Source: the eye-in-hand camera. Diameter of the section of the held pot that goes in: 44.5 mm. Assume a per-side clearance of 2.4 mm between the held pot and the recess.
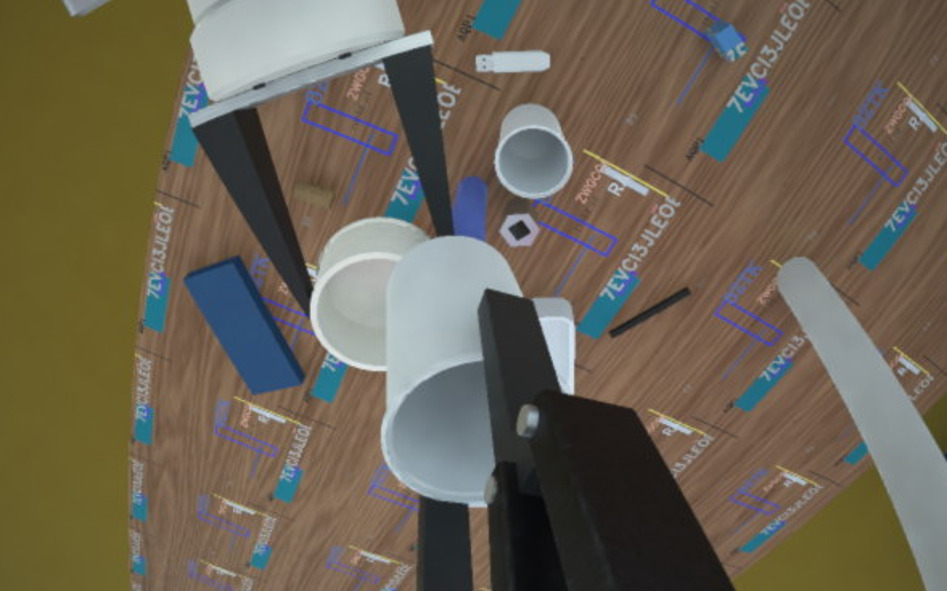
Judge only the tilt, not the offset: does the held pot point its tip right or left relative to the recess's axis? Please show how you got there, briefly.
Tip at [451, 294]
50 mm back along its center line: [470, 383]
If it were straight, that would be at [462, 382]
The difference has a component of 7.8 px right
At about 3.6 px/mm, that's 7.8 / 3.6 = 2.2 mm
Its back end leans asin(2.2 / 50) = 3° that way, so its tip points left
Final answer: Left
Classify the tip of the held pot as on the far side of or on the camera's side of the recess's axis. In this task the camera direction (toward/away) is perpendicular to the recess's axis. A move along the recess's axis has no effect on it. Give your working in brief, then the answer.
Tip at [451, 294], recess at [378, 315]
Gap along the axis ≈ 21.0 mm
Pushed straight in, it lands at [447, 267]
Its miss has a component of 46.7 px towards the camera
Scale that way ≈ 2.29 px/mm
Offset = 46.7 / 2.29 = 20.4 mm
Final answer: Camera's side
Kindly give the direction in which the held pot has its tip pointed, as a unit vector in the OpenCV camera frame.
[-0.11, -0.59, 0.80]
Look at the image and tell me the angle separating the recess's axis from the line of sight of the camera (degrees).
31 degrees
